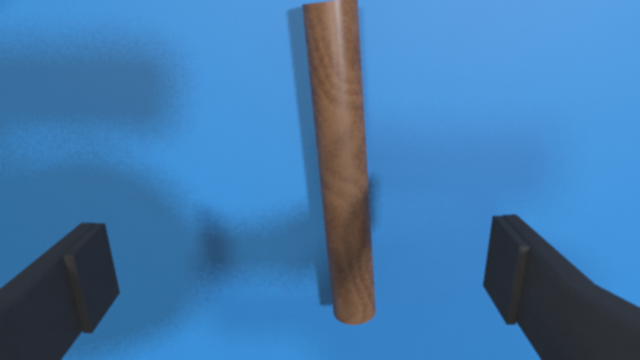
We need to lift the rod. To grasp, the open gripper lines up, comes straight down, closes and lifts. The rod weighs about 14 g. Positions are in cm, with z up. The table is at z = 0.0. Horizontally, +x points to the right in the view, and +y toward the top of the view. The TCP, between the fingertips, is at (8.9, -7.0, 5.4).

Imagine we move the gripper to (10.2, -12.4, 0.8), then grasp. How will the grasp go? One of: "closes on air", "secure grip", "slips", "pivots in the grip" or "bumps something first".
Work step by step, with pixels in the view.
Open fingertips: (223, 317) and (458, 312)
Their height above the table: 0.8 cm
Way in: clear.
The fingers overlap it by 0.9 cm from their tips.
Width at the pads: 1.6 cm
Once gripped, the pads press on it head-on.
Weight: about 14 g
Center of mass: (343, 176), 5.3 cm horizontally from the middle of where it's gripped
The pads can hold that.
Answer: secure grip
